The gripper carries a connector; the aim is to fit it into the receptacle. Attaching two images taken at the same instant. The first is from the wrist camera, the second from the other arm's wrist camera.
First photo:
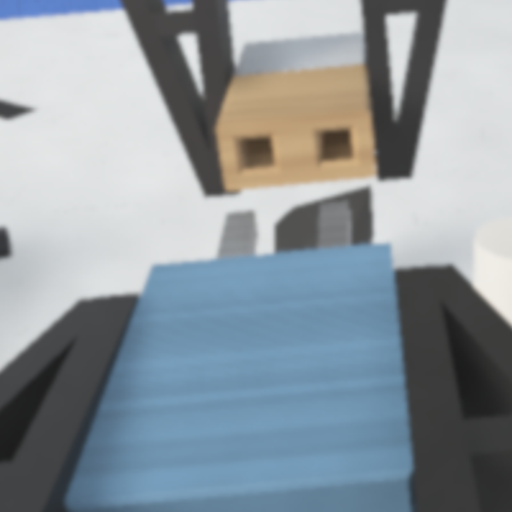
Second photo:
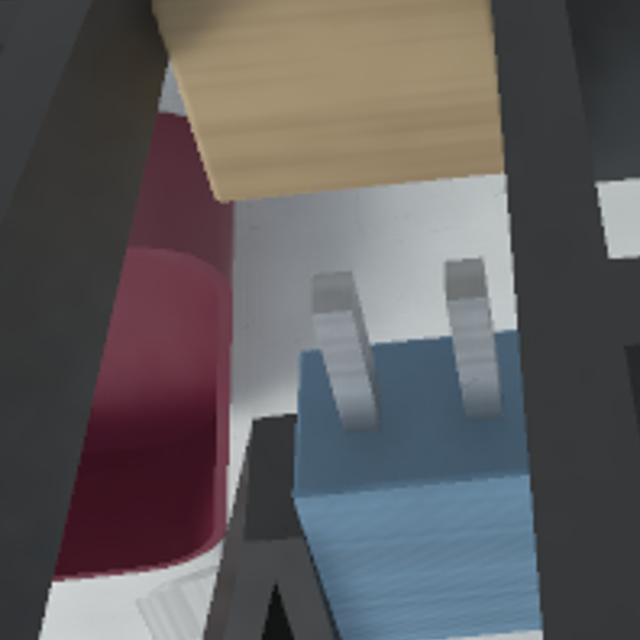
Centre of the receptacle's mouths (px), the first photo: (296, 150)
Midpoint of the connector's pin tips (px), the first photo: (289, 219)
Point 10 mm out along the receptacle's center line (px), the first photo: (292, 190)
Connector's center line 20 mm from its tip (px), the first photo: (274, 345)
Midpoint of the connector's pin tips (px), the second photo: (398, 285)
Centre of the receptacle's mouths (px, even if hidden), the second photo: (363, 122)
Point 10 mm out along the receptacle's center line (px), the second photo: (386, 228)
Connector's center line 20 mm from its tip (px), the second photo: (431, 444)
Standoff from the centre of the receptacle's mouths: 16 mm
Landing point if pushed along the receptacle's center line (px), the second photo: (363, 122)
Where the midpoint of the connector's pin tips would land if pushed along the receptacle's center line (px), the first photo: (296, 150)
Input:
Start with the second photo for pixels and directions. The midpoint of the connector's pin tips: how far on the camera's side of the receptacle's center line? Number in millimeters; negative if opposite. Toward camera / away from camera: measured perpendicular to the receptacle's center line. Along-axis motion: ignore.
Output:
0
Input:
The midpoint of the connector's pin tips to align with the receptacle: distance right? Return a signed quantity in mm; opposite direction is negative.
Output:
0
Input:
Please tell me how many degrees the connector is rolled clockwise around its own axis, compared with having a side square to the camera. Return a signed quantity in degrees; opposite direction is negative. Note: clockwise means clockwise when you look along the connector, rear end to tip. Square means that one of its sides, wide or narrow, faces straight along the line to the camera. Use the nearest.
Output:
-11.0
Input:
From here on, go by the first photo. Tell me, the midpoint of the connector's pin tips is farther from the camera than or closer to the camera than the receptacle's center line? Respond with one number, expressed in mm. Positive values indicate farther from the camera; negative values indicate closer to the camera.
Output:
0
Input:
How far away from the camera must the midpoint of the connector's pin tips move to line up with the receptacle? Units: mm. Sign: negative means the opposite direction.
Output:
0
